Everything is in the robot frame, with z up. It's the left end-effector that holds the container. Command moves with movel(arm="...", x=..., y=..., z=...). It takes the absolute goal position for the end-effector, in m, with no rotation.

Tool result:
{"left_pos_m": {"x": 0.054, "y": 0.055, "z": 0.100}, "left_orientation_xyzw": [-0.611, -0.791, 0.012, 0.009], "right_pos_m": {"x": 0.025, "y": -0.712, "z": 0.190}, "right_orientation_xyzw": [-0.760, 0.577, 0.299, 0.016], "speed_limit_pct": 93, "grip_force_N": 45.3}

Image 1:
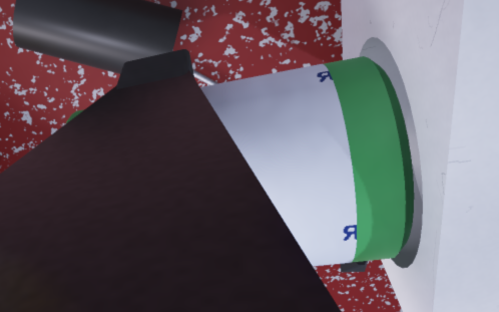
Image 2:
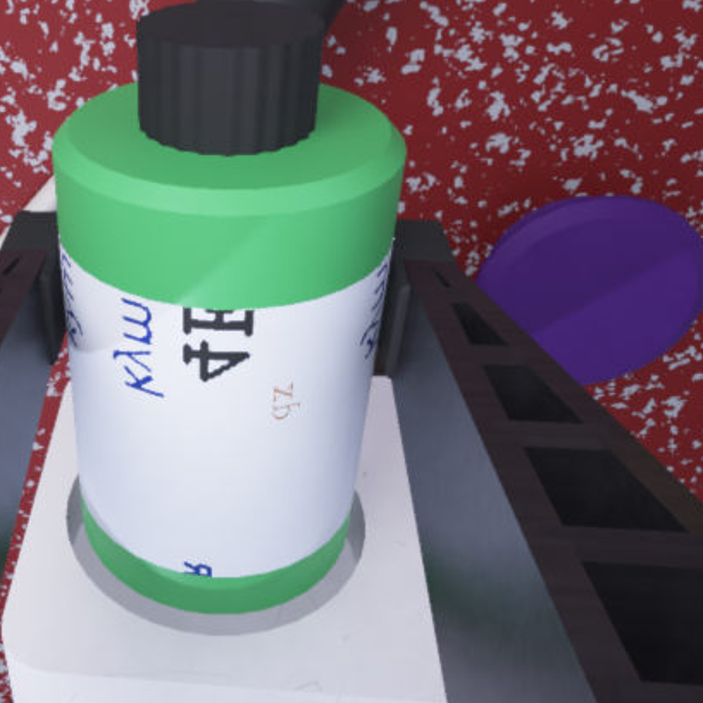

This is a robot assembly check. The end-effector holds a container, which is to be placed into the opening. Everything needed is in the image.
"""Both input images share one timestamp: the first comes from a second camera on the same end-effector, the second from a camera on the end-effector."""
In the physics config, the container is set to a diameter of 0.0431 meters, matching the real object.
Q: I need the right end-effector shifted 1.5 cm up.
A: movel(arm="right", x=0.025, y=-0.712, z=0.205)
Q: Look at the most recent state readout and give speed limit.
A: 93%
